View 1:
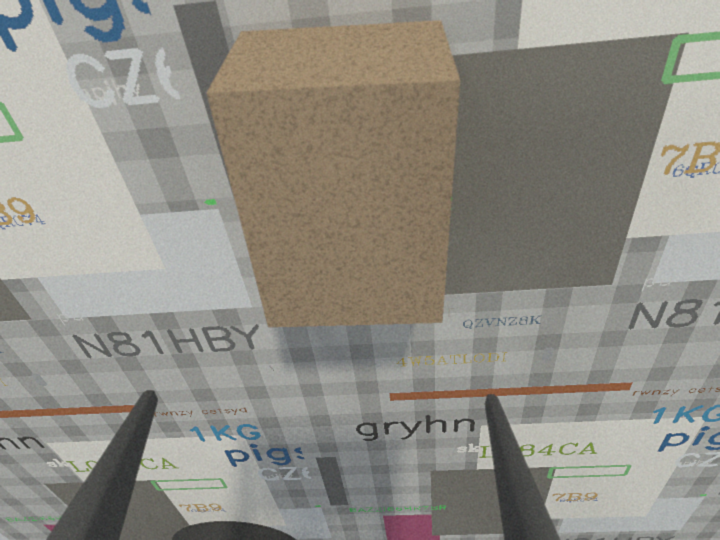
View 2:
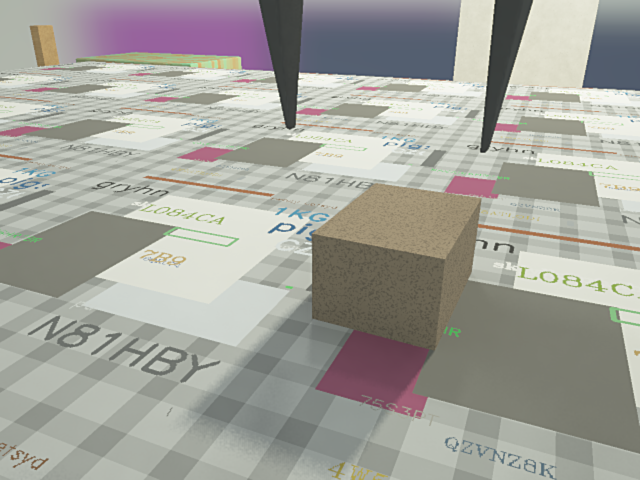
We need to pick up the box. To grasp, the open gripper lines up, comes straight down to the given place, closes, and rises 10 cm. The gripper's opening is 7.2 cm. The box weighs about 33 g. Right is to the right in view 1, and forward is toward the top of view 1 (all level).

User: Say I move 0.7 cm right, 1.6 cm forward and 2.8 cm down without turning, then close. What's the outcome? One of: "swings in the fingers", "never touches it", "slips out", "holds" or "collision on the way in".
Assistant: never touches it
